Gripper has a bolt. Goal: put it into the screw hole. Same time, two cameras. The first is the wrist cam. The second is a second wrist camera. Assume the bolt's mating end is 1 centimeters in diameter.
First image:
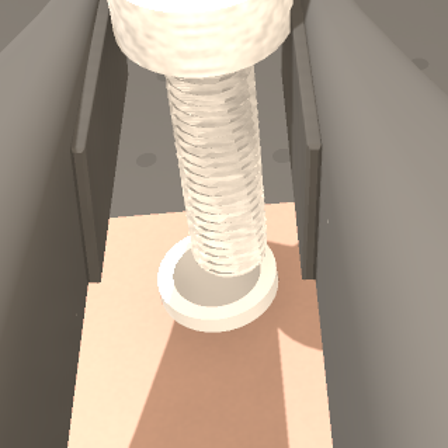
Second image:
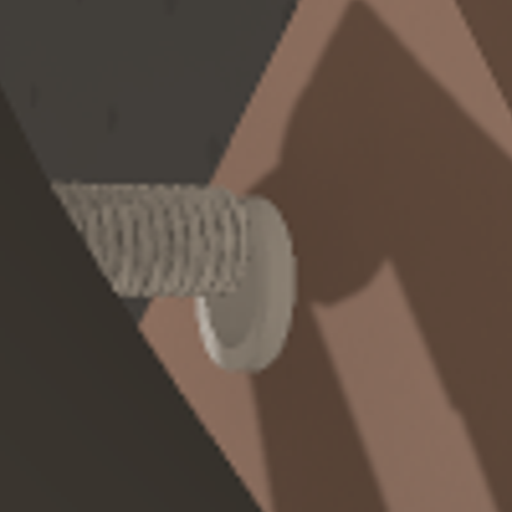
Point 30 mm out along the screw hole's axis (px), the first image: (179, 88)
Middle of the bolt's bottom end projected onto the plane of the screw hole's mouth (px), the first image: (230, 251)
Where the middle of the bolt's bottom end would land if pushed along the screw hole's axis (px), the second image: (228, 242)
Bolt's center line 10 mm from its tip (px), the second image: (121, 240)
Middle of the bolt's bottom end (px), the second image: (222, 242)
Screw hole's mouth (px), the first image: (216, 271)
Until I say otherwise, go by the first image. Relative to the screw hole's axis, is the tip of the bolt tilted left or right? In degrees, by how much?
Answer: Left, 3°
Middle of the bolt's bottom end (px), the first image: (229, 248)
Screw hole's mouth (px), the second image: (231, 283)
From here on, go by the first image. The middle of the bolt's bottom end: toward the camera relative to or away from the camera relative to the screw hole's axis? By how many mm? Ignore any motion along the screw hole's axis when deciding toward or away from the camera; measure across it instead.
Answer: Away, 2.9 mm
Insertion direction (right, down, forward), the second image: [0.95, 0.02, 0.30]
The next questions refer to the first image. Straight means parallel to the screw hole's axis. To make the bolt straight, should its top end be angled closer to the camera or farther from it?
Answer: It should be angled farther from the camera.
